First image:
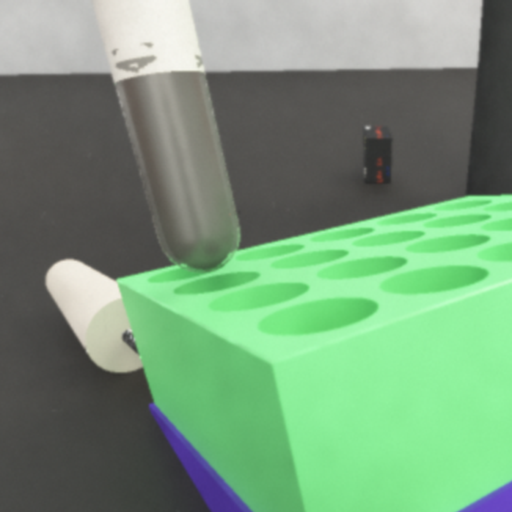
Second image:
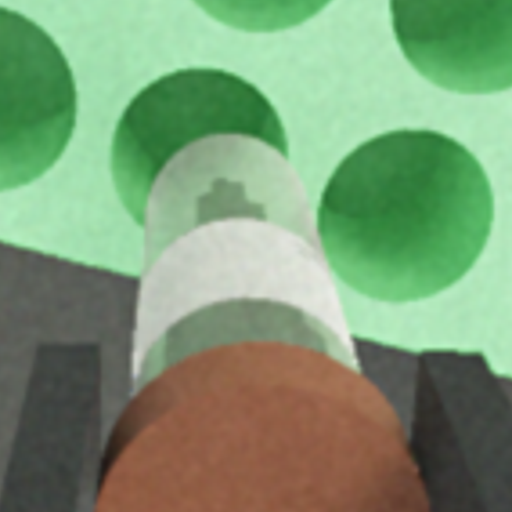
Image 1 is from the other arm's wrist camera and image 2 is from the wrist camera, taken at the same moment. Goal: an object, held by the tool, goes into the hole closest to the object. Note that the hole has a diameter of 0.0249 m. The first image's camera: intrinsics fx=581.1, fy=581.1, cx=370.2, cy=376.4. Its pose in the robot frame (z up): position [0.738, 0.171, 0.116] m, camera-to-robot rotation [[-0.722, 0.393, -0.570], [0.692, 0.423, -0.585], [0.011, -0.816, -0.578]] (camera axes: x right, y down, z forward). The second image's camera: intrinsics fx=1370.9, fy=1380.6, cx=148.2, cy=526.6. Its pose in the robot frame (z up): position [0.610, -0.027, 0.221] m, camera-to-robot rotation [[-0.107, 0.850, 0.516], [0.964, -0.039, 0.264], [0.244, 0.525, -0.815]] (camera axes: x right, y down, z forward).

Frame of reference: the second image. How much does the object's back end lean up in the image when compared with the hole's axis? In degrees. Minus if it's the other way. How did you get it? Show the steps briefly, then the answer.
Tip at (225, 197)
50 mm back along its center line: (238, 326)
If it were straight, that would be at (238, 326)
The difference has a component of 0.0 px up in the image
At about 9.09 px/mm, that's 0.0 / 9.09 = 0.0 mm
Its back end leans asin(0.0 / 50) = 0° that way
Final answer: 0
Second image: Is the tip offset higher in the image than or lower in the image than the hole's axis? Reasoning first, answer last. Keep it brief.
Tip at (225, 197), hole at (199, 160)
Gap along the axis ≈ 4.4 mm
Pushed straight in, it lands at (224, 189)
Its miss has a component of 28.5 px down in the image
Scale that way ≈ 7.23 px/mm
Offset = 28.5 / 7.23 = 3.9 mm
Final answer: lower
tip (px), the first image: (209, 271)
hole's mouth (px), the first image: (217, 282)
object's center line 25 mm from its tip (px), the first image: (185, 175)
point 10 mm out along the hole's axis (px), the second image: (200, 179)
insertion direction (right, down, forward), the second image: [0.02, -0.48, 0.88]
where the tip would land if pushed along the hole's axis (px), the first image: (213, 286)
